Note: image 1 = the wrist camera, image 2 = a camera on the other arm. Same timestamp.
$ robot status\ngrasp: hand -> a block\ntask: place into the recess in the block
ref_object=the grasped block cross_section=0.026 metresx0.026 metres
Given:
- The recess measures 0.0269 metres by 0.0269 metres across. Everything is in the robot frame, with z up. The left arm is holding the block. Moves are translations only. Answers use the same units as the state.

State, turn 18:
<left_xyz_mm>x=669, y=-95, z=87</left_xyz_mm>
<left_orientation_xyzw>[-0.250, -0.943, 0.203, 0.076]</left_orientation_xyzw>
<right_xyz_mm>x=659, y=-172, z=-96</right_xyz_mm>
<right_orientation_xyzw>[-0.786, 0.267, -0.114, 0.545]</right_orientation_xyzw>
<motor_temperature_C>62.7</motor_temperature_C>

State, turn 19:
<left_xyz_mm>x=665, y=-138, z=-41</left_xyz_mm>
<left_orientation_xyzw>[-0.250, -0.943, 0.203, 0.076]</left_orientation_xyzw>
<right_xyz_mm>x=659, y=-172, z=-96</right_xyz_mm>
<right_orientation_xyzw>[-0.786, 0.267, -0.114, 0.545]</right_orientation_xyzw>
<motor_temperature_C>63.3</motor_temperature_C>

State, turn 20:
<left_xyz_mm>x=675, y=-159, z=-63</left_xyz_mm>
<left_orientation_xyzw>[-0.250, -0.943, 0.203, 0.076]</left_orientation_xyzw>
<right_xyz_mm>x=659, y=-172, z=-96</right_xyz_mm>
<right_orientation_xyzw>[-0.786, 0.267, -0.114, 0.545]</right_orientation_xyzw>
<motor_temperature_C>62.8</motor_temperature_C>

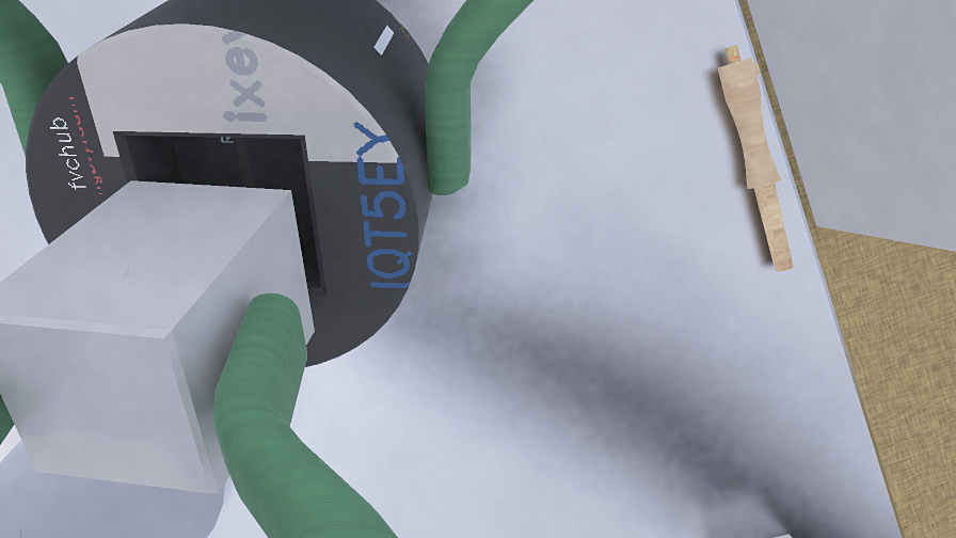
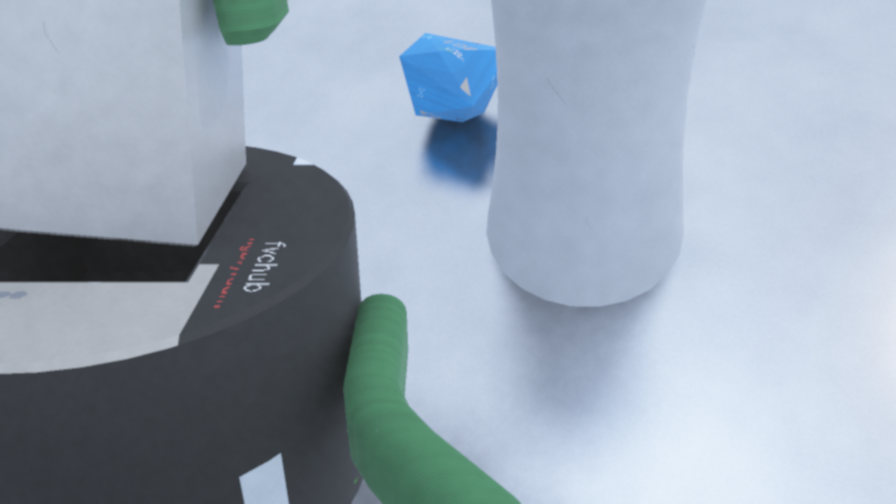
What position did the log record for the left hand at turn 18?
x=669, y=-95, z=87
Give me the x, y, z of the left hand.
x=675, y=-159, z=-63
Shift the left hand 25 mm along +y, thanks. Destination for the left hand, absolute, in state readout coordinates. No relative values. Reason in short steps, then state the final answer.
Now at x=675, y=-159, z=-63
Move by x=0, y=25, z=0
x: 675 + 0 = 675
y: -159 + 25 = -134
z: -63 + 0 = -63
Answer: x=675, y=-134, z=-63
